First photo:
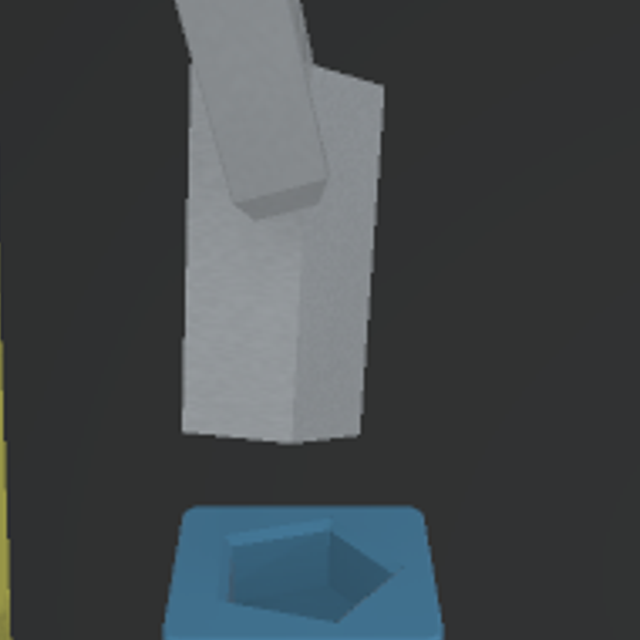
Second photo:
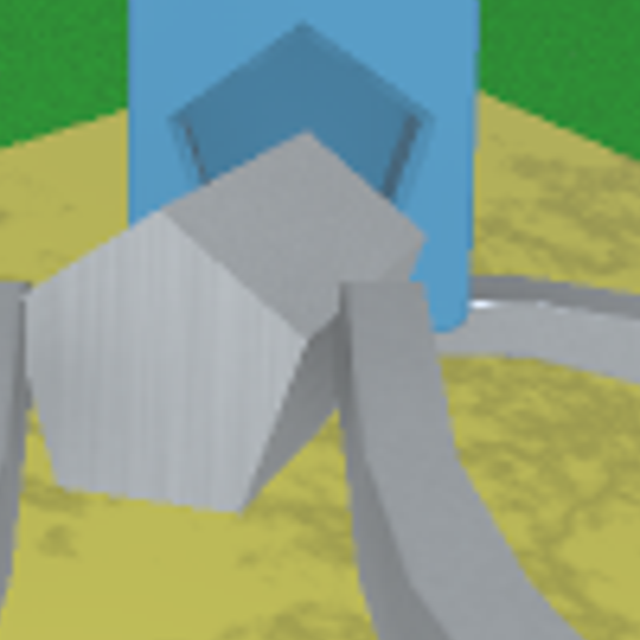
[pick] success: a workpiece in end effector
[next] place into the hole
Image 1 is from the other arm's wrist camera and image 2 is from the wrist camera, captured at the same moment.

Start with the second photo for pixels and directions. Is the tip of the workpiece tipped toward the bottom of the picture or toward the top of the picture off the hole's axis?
Down

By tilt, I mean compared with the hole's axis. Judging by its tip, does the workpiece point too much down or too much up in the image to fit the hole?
down
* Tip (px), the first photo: x=265, y=429
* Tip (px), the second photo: x=299, y=262
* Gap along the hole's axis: 14.2 mm
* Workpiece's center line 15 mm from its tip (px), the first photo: x=273, y=254
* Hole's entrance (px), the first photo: x=303, y=566

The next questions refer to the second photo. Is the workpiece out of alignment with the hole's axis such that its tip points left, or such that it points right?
Right

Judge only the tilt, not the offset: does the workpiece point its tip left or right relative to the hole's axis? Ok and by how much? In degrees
Right, 18°
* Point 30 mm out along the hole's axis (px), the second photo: x=330, y=278

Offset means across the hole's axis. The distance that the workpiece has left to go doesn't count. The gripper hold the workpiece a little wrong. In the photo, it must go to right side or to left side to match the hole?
Right side

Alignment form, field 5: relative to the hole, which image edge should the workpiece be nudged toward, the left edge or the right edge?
Right edge

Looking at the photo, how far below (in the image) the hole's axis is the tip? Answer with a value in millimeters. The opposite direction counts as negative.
3.4

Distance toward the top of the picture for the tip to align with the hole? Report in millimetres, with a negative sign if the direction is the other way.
3.4

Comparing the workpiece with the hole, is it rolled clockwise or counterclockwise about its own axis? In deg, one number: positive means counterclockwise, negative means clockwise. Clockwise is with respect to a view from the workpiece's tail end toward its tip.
-2
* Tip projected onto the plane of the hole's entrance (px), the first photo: x=268, y=561
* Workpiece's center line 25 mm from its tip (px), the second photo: x=174, y=355
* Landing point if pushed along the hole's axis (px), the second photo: x=289, y=208
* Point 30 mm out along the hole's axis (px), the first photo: x=303, y=256
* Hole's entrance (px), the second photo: x=301, y=161

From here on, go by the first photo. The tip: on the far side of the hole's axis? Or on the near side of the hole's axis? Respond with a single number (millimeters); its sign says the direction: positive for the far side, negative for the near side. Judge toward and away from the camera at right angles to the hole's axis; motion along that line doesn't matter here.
0.9

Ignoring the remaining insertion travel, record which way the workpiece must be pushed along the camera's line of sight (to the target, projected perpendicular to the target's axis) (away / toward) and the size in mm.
Toward, 0.9 mm
